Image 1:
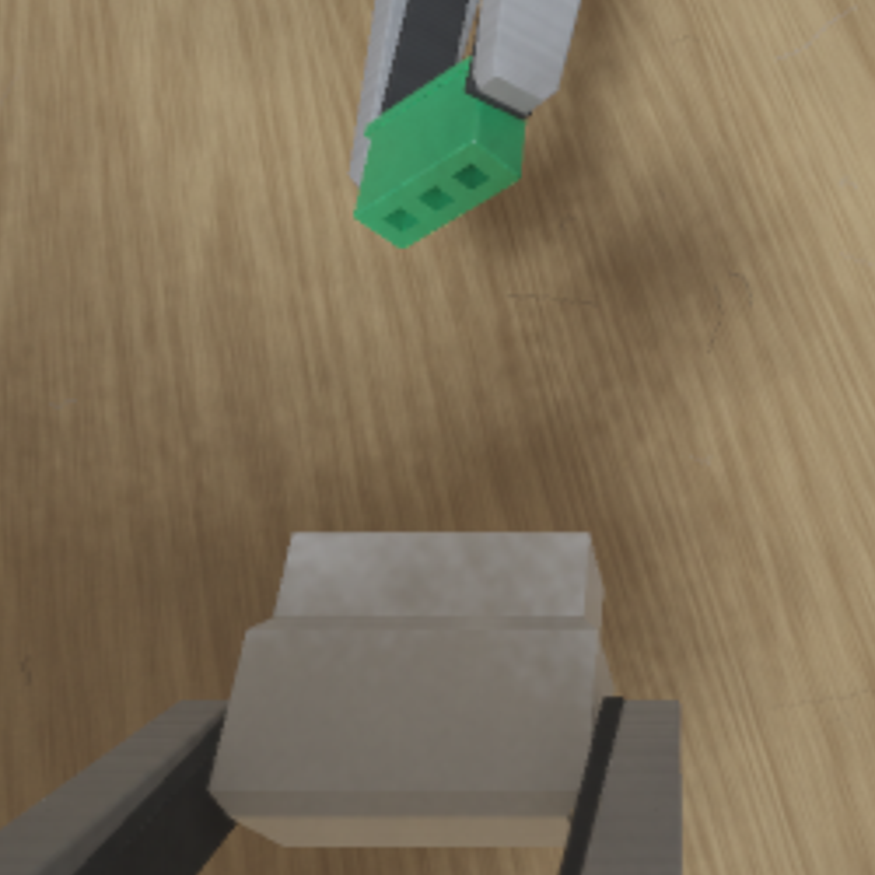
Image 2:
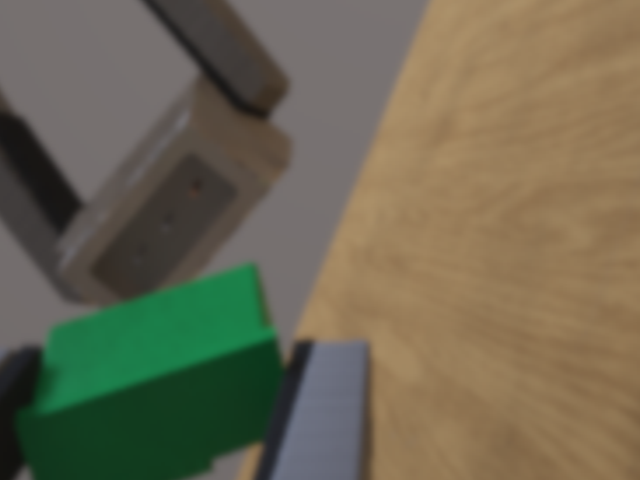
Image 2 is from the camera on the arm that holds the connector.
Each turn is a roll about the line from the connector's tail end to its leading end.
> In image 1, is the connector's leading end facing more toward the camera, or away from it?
Toward
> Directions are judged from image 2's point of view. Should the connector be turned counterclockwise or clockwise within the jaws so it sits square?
Clockwise
